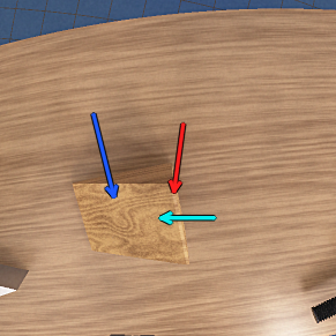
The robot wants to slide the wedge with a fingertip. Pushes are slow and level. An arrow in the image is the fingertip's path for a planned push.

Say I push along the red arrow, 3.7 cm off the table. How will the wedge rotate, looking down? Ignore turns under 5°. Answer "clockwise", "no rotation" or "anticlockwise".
clockwise
